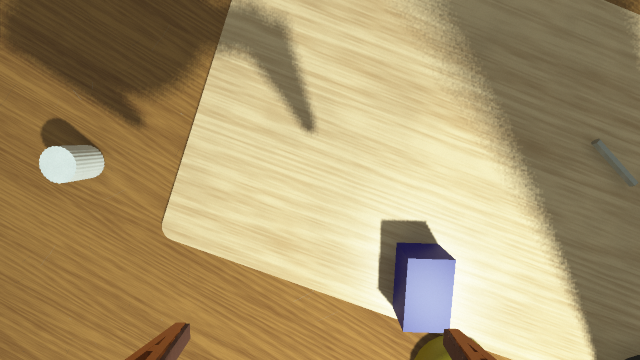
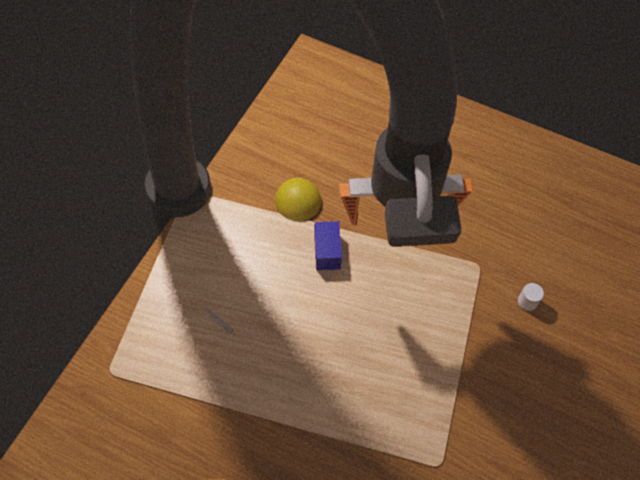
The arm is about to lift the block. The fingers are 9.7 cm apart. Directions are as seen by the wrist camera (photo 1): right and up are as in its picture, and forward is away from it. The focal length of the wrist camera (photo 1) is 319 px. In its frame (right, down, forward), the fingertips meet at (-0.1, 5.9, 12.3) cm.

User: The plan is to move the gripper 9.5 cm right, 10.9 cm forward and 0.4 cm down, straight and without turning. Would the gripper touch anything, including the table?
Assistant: No

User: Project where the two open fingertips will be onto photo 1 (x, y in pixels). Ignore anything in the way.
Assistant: (381, 265) and (515, 267)

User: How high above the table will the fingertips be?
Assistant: 1.8 cm
